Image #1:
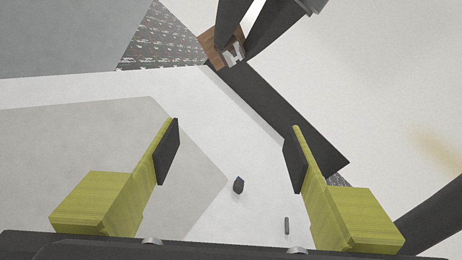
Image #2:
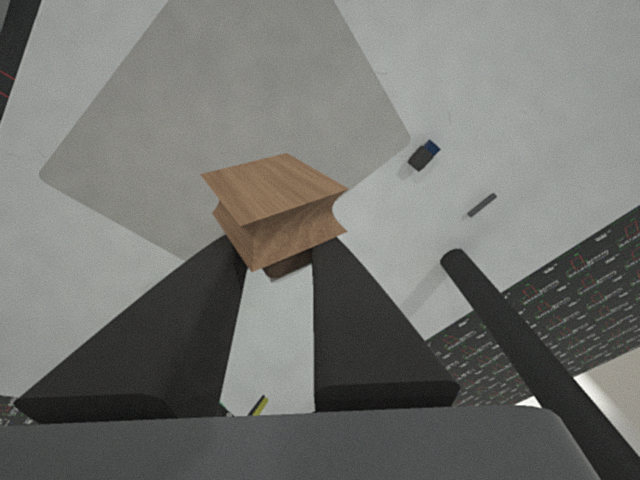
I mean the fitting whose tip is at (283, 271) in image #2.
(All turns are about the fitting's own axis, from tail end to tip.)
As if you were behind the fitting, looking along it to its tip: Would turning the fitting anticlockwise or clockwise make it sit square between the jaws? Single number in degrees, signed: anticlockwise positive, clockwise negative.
-31
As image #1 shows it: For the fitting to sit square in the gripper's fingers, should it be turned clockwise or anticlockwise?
Anticlockwise
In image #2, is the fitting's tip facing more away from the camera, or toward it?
Away
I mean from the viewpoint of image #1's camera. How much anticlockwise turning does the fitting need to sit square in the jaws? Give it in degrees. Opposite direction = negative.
31
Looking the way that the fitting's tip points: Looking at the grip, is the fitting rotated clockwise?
No
